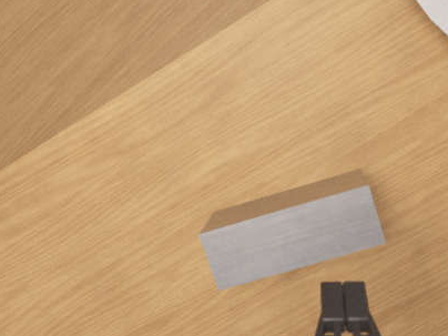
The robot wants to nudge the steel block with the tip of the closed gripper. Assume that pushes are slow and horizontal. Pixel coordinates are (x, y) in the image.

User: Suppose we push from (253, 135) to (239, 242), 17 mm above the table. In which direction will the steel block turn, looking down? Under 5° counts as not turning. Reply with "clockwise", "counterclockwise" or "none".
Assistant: counterclockwise
